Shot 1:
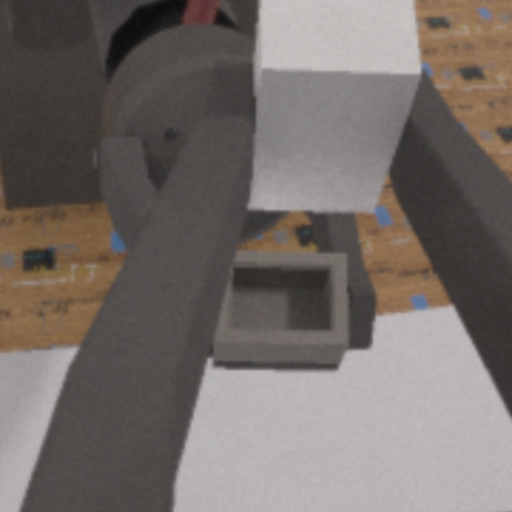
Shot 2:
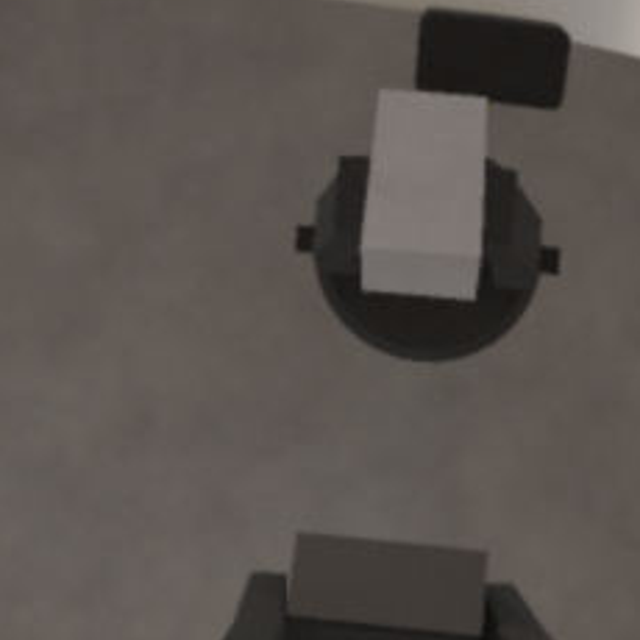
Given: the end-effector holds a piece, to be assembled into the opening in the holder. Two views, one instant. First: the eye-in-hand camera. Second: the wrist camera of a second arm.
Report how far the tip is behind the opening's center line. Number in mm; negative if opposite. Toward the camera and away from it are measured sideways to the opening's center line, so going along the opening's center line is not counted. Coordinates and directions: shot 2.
0
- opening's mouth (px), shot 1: [282, 296]
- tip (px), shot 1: [309, 174]
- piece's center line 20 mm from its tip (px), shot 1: [320, 121]
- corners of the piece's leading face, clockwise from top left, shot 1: [247, 136], [369, 140], [373, 212], [246, 209]
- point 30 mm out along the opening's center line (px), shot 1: [292, 249]
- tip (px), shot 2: [419, 274]
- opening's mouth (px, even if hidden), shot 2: [391, 563]
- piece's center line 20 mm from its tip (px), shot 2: [425, 203]
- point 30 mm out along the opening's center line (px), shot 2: [406, 421]
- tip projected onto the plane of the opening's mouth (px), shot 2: [391, 563]
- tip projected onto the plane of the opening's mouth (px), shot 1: [282, 296]
